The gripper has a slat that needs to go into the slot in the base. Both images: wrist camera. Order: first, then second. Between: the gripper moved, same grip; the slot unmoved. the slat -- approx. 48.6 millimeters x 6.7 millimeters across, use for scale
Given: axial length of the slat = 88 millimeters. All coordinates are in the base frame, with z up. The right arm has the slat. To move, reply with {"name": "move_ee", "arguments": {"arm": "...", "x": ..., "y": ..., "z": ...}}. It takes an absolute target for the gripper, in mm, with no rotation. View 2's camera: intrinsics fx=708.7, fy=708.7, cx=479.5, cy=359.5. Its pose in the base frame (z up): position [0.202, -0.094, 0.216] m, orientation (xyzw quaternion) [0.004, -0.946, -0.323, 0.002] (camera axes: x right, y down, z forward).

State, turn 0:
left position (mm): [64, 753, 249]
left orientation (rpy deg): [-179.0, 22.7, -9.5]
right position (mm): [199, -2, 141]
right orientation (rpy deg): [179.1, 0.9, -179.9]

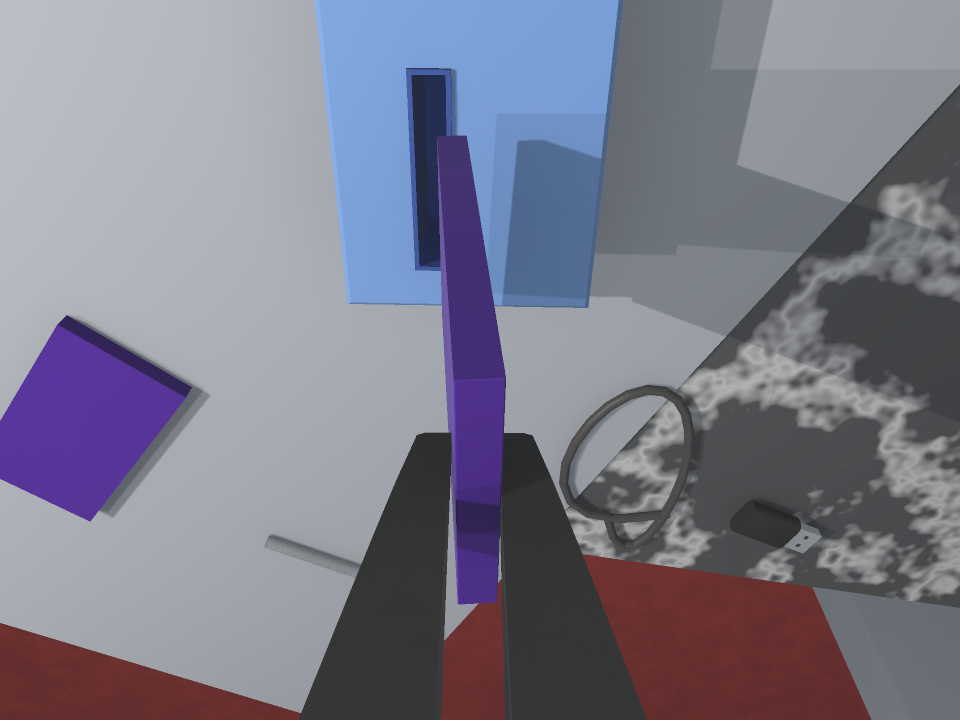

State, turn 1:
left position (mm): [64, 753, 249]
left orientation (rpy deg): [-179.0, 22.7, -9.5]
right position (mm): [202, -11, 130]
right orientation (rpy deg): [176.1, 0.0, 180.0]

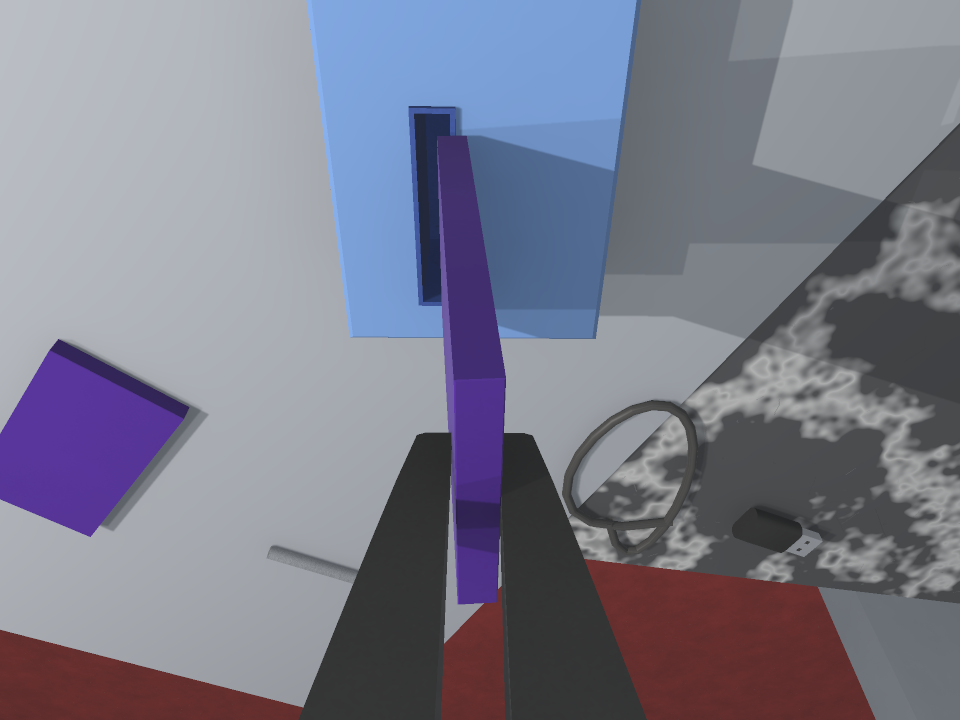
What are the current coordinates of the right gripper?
[202, -11, 130]
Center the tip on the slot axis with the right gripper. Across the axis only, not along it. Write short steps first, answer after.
Now at [202, -11, 130]
Move by [4, -4, 0]
x: 202 + 4 = 206
y: -11 - 4 = -15
z: 130 + 0 = 130
=> {"name": "move_ee", "arguments": {"arm": "right", "x": 206, "y": -15, "z": 130}}
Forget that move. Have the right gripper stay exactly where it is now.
{"name": "move_ee", "arguments": {"arm": "right", "x": 202, "y": -11, "z": 130}}
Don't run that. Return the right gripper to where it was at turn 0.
{"name": "move_ee", "arguments": {"arm": "right", "x": 199, "y": -2, "z": 141}}
